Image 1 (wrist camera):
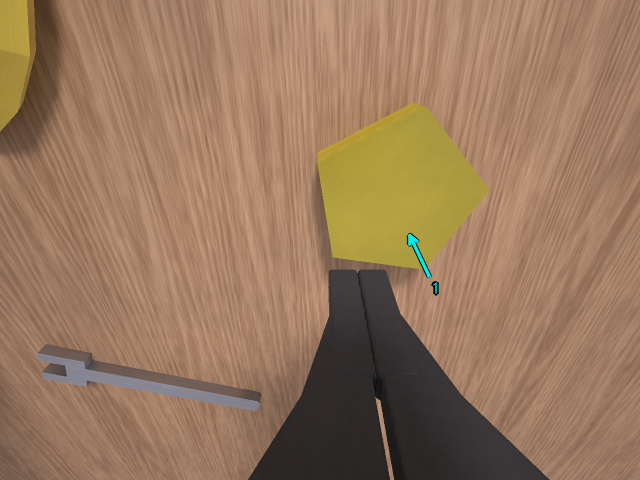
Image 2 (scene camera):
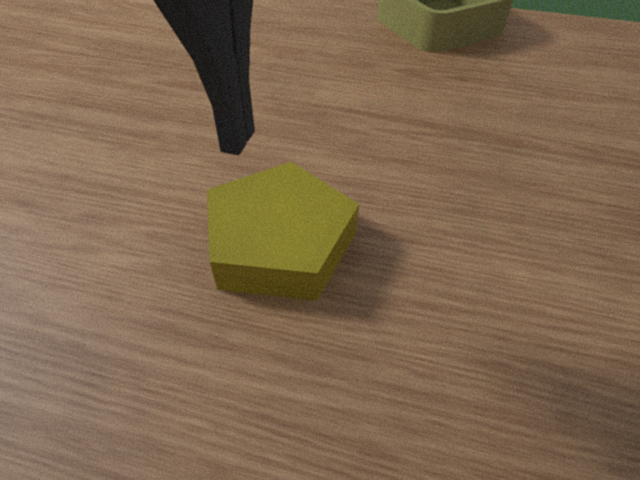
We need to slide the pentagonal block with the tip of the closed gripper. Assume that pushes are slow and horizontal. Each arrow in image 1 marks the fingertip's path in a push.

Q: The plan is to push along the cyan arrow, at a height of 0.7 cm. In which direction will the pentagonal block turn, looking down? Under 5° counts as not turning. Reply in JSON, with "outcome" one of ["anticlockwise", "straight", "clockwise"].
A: {"outcome": "straight"}

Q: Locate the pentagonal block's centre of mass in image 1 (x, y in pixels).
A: (392, 195)
